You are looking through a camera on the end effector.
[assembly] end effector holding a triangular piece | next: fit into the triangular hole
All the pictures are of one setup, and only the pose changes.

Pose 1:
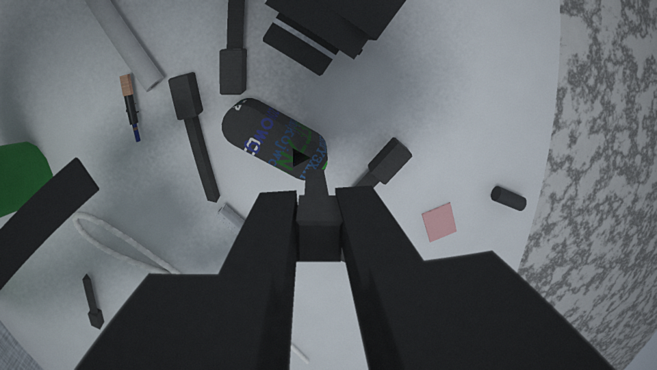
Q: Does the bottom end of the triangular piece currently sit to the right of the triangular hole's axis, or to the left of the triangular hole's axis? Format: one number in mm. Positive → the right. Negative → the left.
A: 9.7

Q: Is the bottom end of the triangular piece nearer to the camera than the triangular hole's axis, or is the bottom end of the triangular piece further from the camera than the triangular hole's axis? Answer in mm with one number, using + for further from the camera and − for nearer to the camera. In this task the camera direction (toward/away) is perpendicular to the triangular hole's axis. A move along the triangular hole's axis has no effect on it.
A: 4.8

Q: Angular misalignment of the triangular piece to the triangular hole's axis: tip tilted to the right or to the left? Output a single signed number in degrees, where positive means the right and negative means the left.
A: -0.2

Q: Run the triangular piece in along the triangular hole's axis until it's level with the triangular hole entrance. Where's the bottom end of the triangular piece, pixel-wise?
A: (314, 166)

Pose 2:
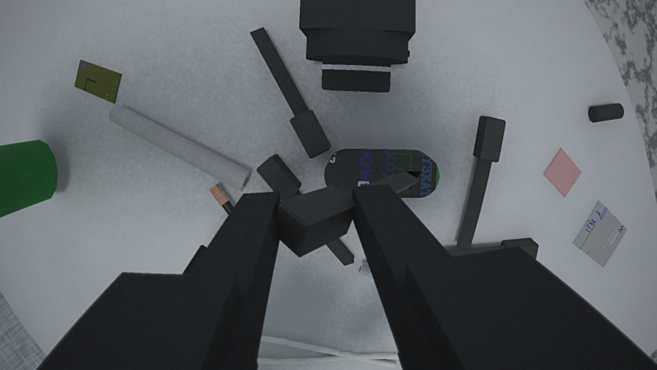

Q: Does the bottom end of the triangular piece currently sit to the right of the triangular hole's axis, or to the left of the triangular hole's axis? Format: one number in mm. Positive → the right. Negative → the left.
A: -2.2

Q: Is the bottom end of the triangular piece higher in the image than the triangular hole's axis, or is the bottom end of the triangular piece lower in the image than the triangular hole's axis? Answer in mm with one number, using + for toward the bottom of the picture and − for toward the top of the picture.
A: -1.4

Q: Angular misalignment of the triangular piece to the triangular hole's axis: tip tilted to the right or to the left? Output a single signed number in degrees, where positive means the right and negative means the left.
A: 34.1

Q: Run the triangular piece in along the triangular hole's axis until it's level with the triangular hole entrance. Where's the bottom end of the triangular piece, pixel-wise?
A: (407, 174)

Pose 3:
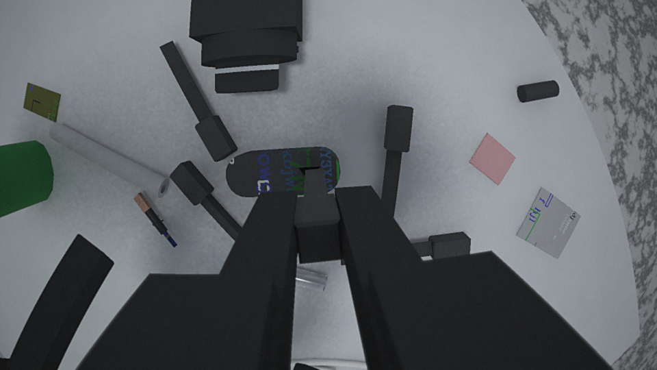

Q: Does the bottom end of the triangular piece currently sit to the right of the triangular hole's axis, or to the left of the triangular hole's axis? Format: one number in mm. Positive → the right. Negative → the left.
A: 2.9

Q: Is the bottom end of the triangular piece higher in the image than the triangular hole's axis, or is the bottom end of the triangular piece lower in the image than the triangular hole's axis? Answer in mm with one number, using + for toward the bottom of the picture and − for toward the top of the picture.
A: 0.4

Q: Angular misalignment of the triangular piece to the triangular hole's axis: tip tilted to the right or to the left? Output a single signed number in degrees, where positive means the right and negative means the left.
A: -4.4

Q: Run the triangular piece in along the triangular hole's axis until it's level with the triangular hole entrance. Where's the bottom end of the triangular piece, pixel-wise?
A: (314, 173)

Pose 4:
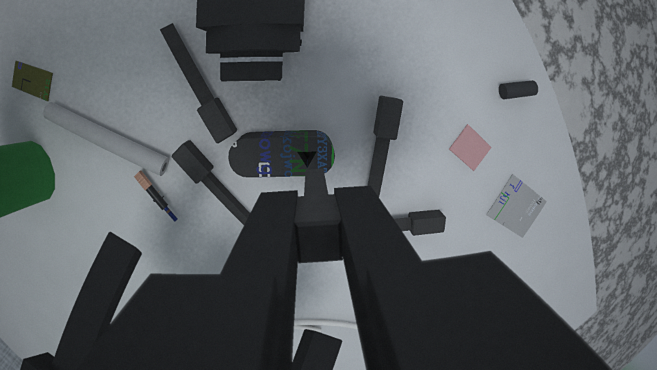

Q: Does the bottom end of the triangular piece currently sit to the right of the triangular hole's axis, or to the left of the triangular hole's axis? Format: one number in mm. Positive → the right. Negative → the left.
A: 4.2

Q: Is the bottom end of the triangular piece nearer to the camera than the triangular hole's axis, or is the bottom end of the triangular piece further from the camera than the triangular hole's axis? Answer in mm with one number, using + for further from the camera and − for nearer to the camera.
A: 4.3

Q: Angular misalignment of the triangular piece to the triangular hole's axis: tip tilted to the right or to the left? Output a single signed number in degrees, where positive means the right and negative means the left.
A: 0.2

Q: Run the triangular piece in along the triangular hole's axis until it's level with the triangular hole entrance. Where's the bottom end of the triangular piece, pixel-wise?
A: (314, 163)

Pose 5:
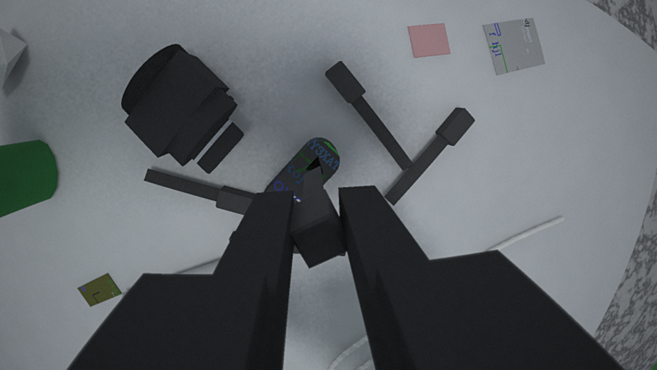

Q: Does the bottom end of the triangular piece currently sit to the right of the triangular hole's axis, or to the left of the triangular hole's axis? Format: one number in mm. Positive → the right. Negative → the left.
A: -0.9

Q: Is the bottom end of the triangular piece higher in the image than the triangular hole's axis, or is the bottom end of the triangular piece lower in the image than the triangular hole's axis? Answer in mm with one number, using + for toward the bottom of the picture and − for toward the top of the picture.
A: -1.3

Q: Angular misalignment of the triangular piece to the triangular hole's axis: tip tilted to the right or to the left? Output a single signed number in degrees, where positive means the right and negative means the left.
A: 0.0

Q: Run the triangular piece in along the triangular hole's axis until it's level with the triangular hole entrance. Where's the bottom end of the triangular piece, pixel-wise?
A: (314, 164)

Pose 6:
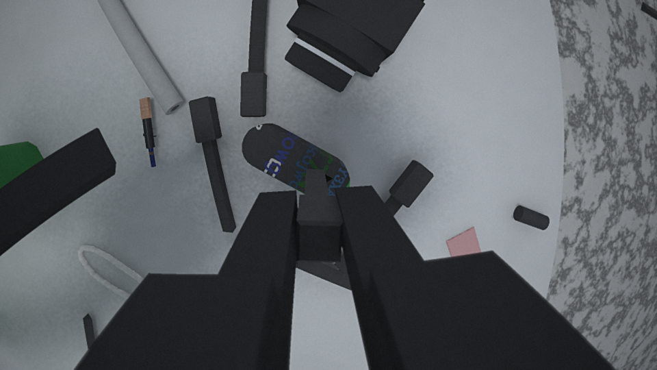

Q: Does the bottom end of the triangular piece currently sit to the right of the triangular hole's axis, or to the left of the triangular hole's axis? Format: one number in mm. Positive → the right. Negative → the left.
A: -3.2

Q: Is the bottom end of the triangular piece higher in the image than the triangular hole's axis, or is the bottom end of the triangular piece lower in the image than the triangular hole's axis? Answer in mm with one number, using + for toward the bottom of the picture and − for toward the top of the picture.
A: -3.3

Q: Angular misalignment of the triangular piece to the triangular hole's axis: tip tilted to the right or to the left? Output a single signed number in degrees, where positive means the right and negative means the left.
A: -1.8

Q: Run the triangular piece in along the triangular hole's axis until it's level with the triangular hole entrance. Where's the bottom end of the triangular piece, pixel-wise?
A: (314, 173)

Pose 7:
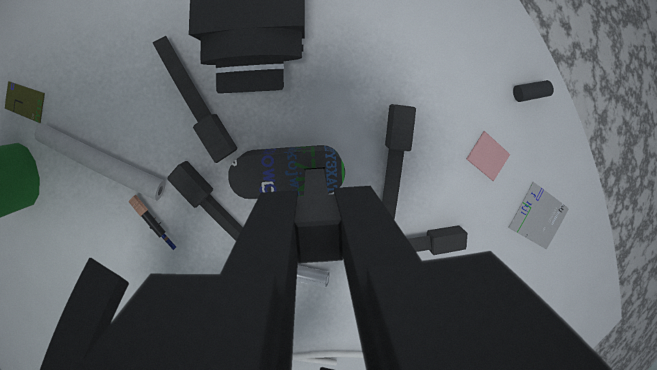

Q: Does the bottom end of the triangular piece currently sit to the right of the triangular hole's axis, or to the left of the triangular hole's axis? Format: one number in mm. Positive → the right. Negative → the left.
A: 0.0

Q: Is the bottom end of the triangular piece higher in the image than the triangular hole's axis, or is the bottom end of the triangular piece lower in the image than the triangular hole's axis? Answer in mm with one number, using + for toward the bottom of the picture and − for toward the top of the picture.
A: 0.0

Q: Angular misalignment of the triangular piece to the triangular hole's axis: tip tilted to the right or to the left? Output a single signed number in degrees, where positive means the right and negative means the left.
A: 0.0

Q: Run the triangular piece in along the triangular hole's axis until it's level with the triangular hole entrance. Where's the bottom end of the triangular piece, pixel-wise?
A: (314, 174)
